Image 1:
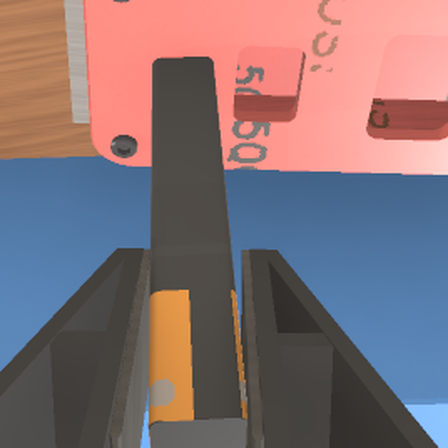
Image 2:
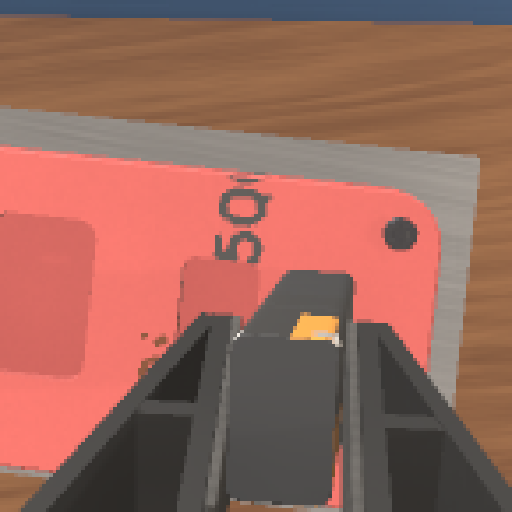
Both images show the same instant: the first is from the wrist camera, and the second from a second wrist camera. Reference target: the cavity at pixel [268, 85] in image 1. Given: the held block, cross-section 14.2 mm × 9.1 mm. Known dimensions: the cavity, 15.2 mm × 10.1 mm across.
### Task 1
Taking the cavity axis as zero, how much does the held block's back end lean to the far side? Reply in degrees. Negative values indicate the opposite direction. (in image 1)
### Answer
0
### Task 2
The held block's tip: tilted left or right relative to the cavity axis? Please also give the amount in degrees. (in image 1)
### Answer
left, 2 degrees
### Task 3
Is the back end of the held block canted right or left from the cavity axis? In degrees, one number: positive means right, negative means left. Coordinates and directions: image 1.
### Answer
2
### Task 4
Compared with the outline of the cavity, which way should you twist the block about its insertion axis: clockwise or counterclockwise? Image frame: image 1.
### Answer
Twist it clockwise.
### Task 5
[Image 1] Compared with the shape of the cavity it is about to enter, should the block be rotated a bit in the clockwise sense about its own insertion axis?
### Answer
Yes
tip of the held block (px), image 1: (183, 93)
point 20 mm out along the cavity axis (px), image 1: (279, 184)
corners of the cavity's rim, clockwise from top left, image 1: (239, 45), (307, 47), (295, 123), (232, 121)
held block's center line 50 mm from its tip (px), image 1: (198, 424)
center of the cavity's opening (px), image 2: (216, 317)
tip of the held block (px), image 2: (316, 326)
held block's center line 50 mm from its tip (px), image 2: (284, 412)
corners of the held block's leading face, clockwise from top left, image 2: (283, 268), (355, 272), (349, 383), (277, 378)
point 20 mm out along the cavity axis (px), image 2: (199, 341)
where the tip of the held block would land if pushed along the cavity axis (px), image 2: (316, 324)
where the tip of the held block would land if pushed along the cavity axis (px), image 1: (184, 86)
